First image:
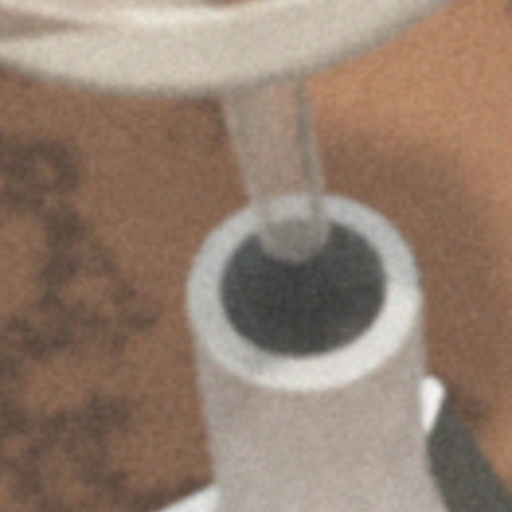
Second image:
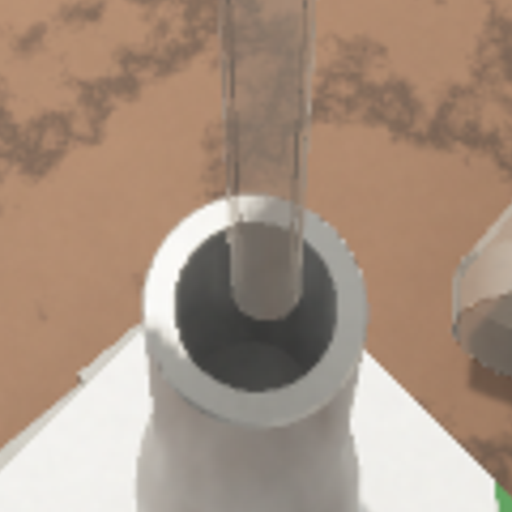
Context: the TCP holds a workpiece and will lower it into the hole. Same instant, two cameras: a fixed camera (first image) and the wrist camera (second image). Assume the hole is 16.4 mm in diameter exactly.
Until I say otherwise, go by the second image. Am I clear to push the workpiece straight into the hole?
Not yet. Swing the workpiece's top 10 degrees to the near side, pivoting on its lower end. Then slide it straight in.
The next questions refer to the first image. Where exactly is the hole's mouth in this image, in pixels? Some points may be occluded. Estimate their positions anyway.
(303, 286)
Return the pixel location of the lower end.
(294, 230)
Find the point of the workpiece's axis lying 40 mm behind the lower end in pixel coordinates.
(251, 28)
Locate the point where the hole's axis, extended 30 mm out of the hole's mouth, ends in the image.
(285, 98)
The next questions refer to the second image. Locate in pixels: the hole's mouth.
(255, 303)
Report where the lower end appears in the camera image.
(266, 287)
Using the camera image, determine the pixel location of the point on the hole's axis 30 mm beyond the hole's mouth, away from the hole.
(260, 167)
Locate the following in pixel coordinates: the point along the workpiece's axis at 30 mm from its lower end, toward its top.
(266, 82)
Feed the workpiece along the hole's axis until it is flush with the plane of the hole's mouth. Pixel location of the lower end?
(264, 317)
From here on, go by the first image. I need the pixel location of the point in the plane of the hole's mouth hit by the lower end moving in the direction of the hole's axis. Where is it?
(298, 273)
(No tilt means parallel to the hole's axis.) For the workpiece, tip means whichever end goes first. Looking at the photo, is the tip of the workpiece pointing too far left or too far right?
It's pointing too far right.
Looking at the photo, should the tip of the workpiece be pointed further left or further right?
It should be pointed further left.
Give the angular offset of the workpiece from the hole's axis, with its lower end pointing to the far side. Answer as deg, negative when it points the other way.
10
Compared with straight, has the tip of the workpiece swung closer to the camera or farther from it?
farther
